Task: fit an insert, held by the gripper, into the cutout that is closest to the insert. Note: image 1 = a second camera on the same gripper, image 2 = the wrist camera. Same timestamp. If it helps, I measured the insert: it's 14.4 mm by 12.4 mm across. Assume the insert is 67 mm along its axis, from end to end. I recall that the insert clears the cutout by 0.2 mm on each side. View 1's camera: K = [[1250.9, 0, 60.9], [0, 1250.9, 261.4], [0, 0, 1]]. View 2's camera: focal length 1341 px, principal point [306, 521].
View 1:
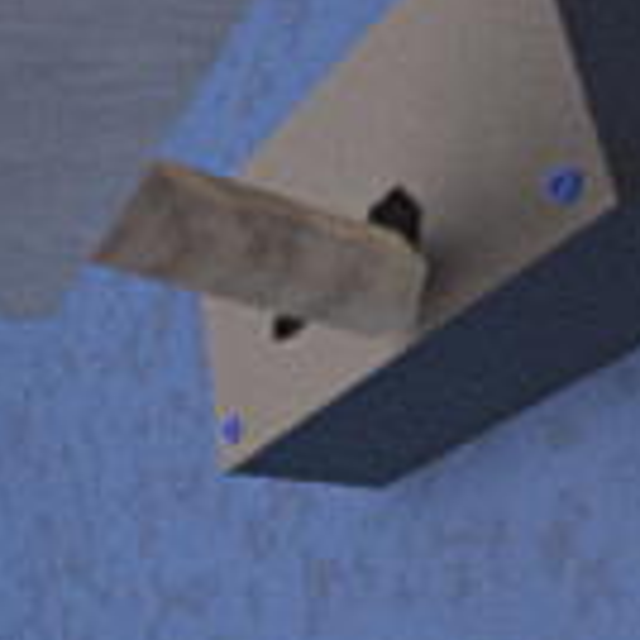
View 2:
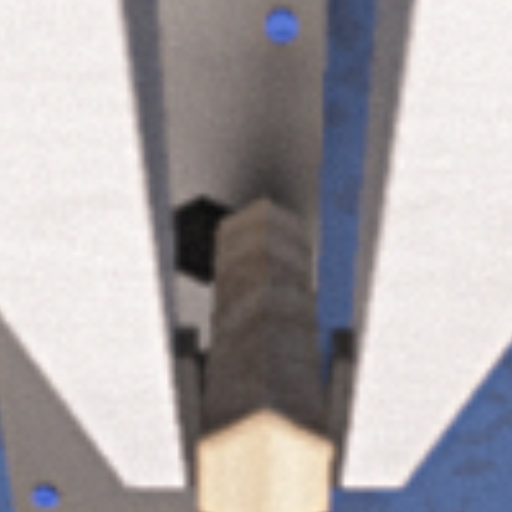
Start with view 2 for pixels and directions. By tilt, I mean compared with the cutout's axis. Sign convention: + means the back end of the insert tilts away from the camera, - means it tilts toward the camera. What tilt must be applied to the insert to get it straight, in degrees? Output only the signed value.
+10
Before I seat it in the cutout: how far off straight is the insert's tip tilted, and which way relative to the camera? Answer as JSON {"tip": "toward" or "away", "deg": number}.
{"tip": "away", "deg": 10}
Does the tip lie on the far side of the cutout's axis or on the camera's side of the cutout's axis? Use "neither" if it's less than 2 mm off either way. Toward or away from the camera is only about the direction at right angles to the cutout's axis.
neither
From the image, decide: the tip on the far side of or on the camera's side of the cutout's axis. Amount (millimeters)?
camera's side, 1.0 mm
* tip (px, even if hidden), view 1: [390, 287]
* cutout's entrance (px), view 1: [390, 235]
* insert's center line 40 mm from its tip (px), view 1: [144, 214]
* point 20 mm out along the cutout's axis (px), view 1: [264, 211]
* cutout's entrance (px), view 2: [203, 241]
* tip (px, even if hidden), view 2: [264, 246]
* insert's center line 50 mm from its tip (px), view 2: [264, 404]
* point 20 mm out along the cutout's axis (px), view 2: [197, 317]
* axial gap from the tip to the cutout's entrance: 2.3 mm
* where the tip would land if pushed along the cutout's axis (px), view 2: [264, 238]
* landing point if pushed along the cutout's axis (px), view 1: [404, 289]
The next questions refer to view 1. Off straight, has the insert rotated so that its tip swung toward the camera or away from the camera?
Away from the camera
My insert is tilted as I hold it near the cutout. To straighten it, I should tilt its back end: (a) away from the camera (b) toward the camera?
a
